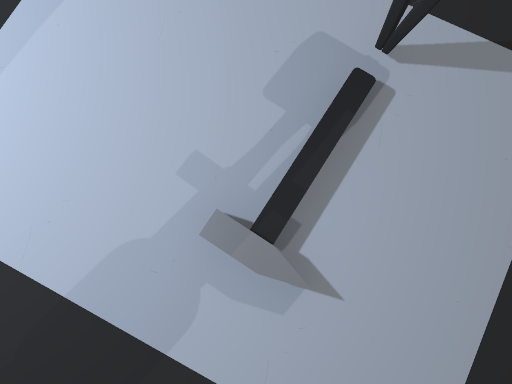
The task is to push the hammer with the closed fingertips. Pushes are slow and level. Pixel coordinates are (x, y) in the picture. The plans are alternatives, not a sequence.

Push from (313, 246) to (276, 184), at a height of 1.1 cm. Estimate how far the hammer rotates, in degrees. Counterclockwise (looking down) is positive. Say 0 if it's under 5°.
31

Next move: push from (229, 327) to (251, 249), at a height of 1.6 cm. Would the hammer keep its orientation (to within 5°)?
Yes.

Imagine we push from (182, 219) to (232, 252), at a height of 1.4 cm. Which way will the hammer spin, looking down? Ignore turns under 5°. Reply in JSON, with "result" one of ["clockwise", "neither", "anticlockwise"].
{"result": "anticlockwise"}

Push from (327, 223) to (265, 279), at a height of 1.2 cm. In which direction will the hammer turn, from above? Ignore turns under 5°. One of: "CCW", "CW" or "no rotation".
CW

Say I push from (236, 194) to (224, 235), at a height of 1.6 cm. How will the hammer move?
It slides, and turns counterclockwise by about 20° (seen from above).

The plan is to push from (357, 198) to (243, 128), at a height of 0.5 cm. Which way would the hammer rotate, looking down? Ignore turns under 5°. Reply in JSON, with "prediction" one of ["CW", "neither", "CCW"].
{"prediction": "CCW"}
